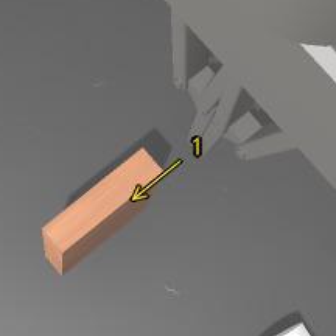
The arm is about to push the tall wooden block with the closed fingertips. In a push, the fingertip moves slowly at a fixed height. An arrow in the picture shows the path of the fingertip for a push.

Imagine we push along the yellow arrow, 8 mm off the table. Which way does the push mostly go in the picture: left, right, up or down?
left

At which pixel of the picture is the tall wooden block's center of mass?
[99, 217]

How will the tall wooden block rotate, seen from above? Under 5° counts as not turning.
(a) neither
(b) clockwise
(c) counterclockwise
a
